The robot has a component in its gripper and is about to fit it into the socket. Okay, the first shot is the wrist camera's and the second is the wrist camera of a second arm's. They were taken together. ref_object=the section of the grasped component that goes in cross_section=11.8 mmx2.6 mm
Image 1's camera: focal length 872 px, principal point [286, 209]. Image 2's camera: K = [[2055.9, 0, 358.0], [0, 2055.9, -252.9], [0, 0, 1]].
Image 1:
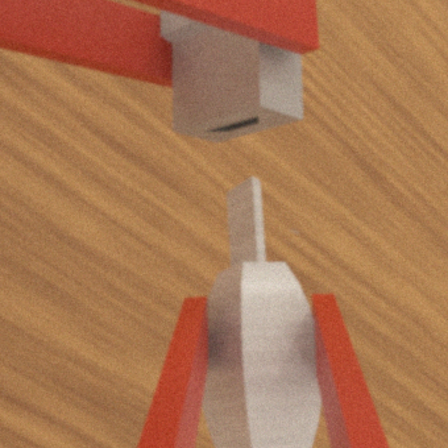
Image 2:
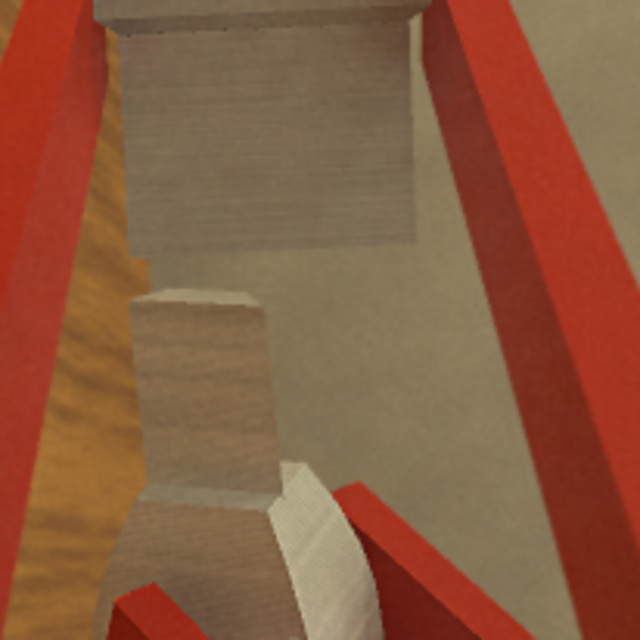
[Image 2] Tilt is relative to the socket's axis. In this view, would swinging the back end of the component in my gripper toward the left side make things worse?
No

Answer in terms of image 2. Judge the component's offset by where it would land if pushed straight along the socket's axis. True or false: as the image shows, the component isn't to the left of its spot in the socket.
False

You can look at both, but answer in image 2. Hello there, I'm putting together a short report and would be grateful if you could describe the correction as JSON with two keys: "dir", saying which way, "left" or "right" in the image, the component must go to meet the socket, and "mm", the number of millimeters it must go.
{"dir": "right", "mm": 6}

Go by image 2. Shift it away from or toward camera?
Toward

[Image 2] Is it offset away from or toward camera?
Away
